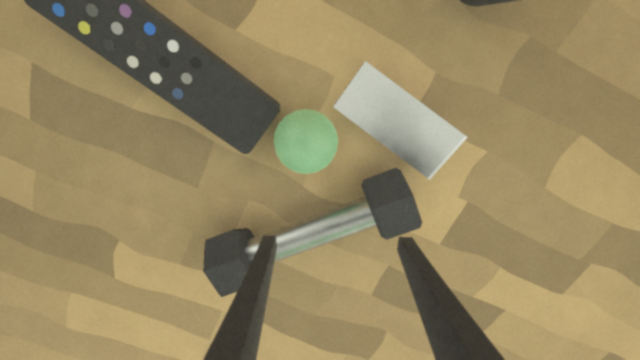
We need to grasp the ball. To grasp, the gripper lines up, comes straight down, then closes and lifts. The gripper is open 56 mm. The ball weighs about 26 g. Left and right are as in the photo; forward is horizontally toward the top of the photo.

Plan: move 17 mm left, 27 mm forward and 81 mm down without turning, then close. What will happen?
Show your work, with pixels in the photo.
Open fingertips: [265, 141] and [347, 142]
Their height above the table: 25 mm
Way in: clear.
The fingers overlap it by 18 mm from their tips.
Width at the pads: 42 mm
Once gripped, the pads press on it about 10° from head-on.
Weight: about 26 g
Center of mass: [306, 141], 1 mm horizontally from the middle of where it's gripped
The pads can hold that.
Answer: It's held firmly, and lifts cleanly.

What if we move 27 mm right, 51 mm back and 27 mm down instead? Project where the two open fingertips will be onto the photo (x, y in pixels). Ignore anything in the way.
[331, 289] and [423, 290]
